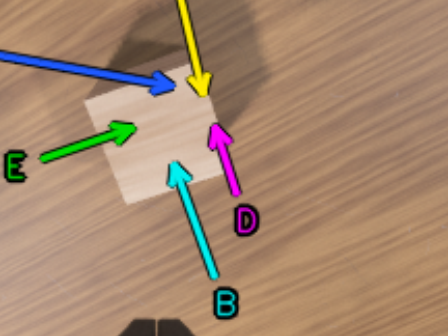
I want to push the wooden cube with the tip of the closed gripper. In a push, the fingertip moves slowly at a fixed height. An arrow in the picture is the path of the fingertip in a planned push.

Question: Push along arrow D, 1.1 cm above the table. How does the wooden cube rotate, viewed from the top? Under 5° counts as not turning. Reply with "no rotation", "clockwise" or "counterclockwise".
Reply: counterclockwise
